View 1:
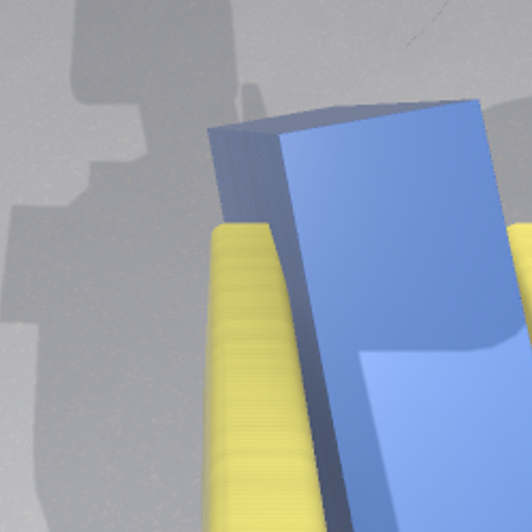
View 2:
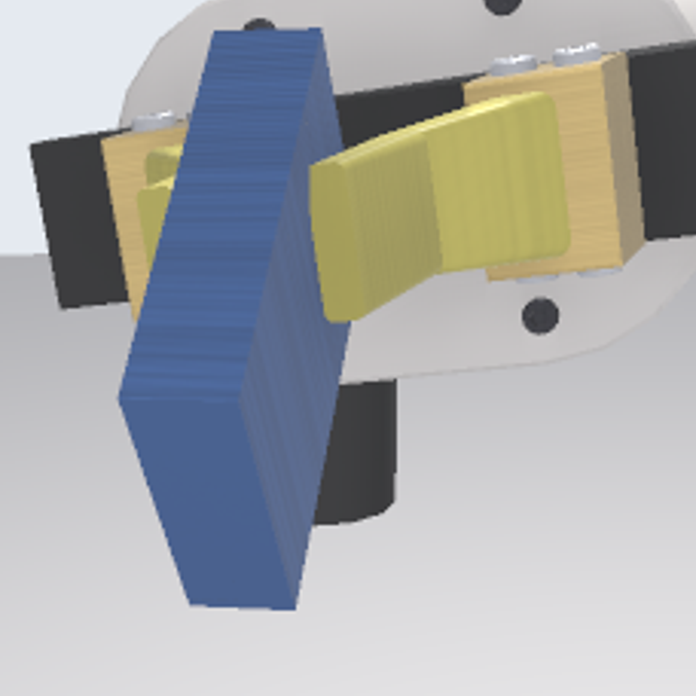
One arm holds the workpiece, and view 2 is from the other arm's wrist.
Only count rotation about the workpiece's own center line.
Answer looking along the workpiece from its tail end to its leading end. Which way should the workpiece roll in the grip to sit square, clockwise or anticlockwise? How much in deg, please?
clockwise, 10 degrees

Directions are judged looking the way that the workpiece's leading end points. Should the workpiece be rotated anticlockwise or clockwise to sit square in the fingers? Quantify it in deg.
clockwise, 10 degrees

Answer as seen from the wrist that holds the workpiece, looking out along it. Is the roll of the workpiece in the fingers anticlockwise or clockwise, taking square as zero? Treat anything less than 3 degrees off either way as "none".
anticlockwise

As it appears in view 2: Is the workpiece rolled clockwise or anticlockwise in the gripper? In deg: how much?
clockwise, 10 degrees

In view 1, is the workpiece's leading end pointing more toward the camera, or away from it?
away
